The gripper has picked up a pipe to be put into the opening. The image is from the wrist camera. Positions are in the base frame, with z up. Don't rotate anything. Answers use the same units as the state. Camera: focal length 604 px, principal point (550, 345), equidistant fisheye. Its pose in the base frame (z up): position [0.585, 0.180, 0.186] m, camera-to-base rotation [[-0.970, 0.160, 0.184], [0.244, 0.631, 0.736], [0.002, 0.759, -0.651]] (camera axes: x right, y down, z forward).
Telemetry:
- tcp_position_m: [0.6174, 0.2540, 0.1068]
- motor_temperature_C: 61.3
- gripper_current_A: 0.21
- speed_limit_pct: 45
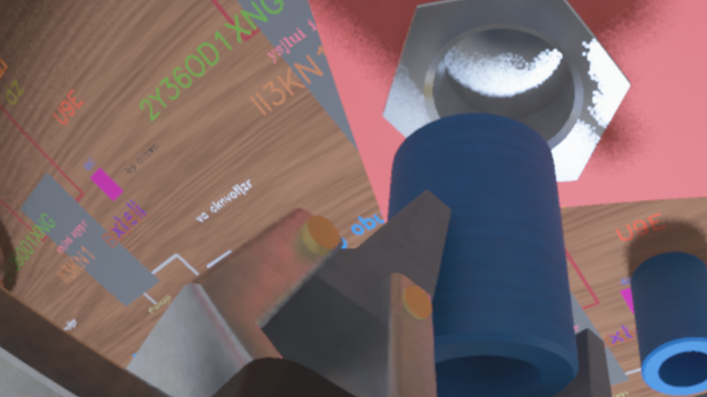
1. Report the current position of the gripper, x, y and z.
[0.6174, 0.2540, 0.1068]
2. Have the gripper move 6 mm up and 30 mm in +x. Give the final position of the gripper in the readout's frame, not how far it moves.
[0.6474, 0.2540, 0.1128]
